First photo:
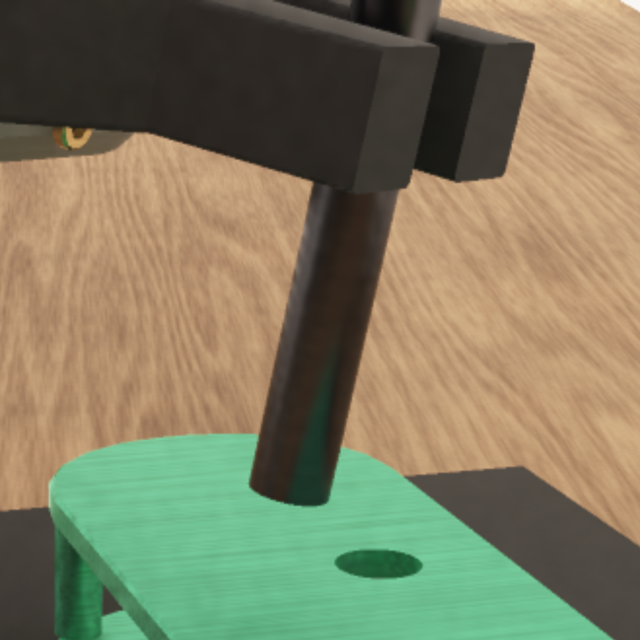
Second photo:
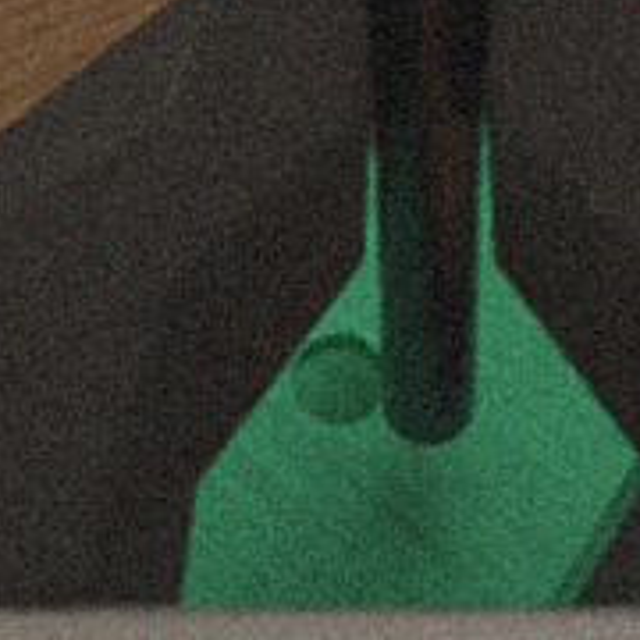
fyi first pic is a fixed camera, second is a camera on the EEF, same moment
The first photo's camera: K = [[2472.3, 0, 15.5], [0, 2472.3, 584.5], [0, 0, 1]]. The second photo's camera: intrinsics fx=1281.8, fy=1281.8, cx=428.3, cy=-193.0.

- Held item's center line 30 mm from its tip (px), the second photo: [428, 108]
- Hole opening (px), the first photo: [378, 563]
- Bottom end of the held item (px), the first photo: [288, 491]
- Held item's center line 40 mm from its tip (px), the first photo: [388, 38]
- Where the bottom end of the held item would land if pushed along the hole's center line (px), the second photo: [419, 447]

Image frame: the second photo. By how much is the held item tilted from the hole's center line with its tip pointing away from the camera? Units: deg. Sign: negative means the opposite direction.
-7.5
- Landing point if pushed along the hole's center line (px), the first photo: [286, 570]
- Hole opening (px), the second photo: [339, 377]

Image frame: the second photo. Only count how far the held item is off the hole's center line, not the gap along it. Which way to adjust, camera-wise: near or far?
Far.

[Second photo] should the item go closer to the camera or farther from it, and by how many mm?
farther from the camera, 4.6 mm
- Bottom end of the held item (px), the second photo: [428, 401]
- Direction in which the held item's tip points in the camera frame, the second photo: [0.00, 0.86, 0.50]
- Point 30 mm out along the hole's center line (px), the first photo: [394, 233]

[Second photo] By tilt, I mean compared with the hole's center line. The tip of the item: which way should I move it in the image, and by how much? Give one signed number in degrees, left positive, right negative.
6.5°

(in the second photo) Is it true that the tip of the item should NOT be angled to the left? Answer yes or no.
no

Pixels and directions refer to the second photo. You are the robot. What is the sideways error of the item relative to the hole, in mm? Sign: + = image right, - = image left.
+7.3 mm
